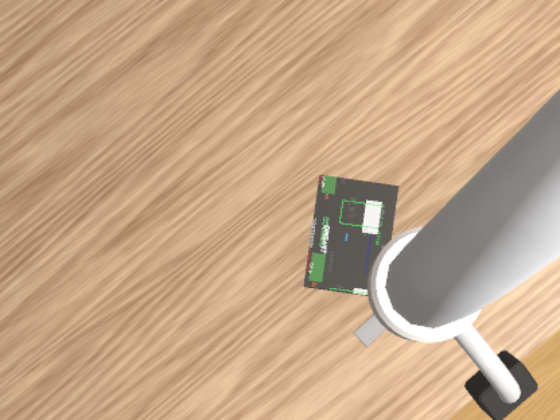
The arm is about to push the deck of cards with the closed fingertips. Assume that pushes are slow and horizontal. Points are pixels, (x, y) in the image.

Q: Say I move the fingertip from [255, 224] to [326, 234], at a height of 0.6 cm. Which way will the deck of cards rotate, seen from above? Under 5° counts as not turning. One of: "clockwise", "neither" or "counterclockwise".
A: neither
